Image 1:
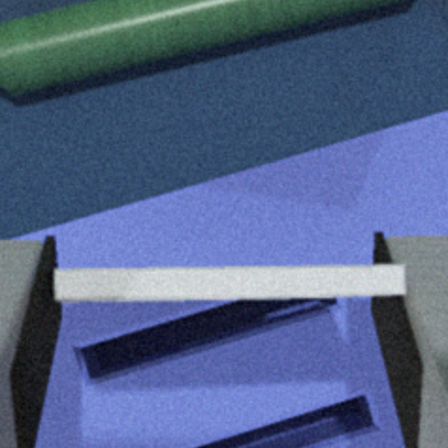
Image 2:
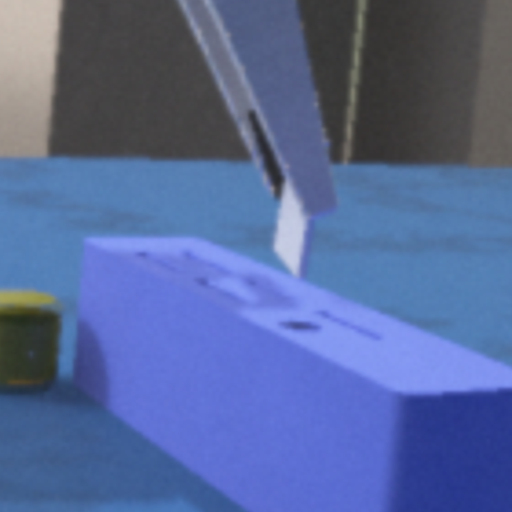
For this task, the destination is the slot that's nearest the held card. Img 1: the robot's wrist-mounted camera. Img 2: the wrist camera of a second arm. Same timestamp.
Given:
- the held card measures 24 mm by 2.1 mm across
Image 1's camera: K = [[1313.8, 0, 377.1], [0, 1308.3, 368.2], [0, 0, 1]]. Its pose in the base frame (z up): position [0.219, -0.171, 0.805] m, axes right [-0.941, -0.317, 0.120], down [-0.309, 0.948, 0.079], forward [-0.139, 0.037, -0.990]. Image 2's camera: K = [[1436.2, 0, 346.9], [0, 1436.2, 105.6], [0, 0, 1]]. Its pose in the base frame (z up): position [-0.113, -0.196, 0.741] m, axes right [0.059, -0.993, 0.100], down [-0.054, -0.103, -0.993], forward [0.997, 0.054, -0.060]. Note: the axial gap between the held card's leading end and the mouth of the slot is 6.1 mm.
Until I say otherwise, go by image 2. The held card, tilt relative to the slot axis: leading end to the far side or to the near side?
Far side
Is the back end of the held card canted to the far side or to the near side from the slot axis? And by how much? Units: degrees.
5.0° to the near side
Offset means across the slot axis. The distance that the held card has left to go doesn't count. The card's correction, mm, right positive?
-3 mm
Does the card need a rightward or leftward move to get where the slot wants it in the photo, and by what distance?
Leftward, 3 mm
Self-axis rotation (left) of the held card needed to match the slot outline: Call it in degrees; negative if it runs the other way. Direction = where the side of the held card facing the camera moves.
-16.0
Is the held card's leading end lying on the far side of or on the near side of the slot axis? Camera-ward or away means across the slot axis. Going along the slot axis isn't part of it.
Far side
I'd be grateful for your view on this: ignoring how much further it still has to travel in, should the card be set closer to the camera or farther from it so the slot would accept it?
closer
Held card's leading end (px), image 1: (197,288)
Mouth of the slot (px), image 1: (210,325)
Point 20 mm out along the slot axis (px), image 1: (208,337)
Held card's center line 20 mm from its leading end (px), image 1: (218,284)
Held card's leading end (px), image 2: (289,264)
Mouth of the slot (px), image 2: (272,290)
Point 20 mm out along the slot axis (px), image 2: (280,205)
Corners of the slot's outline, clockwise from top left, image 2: (241,279), (253,278), (305,301), (293,302)
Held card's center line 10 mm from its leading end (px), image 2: (295,222)
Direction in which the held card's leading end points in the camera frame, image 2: [-0.16, 0.98, 0.14]
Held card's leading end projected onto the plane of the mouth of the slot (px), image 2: (286,289)
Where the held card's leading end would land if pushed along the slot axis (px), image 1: (198,287)
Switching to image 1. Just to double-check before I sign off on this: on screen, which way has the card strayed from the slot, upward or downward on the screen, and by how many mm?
Upward, 4 mm
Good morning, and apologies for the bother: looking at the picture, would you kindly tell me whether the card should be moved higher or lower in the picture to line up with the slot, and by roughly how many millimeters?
Lower, by 4 mm
